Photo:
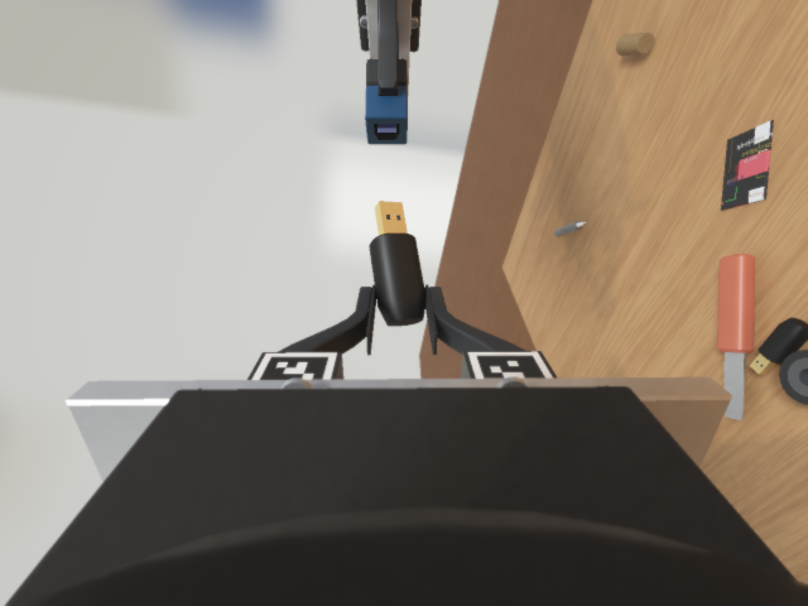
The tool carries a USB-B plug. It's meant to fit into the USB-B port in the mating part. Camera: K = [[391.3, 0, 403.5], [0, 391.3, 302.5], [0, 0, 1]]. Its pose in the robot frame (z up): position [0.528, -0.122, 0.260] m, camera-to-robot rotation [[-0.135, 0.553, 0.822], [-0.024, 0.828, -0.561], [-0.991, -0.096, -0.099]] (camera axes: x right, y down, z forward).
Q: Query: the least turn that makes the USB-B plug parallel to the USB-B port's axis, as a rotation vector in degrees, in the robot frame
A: [8, -2, 2]
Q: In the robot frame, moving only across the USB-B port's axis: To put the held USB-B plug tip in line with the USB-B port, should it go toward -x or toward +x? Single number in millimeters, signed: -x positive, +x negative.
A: 1.2
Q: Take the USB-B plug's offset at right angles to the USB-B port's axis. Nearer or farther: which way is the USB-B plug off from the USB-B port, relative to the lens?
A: Farther
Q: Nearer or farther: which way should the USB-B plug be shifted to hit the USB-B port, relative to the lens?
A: Nearer
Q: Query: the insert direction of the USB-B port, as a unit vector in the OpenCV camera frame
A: [-0.01, -0.96, 0.29]
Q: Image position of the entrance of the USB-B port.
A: (386, 132)
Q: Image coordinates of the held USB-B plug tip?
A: (386, 206)
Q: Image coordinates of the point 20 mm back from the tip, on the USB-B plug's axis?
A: (396, 264)
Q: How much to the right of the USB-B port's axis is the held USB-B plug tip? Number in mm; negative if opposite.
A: 0.1
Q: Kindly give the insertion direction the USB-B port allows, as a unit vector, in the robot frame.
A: [-0.29, -0.95, 0.07]
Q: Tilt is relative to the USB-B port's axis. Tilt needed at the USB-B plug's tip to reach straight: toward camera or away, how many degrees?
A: Away, 2°
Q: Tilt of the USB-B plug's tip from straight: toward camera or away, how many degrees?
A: Toward, 2°
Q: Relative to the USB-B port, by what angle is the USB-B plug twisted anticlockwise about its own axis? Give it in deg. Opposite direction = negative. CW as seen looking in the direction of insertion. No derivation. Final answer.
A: -22
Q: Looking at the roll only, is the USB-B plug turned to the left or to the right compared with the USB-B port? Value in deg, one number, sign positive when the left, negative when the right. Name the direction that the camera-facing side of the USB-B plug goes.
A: -22
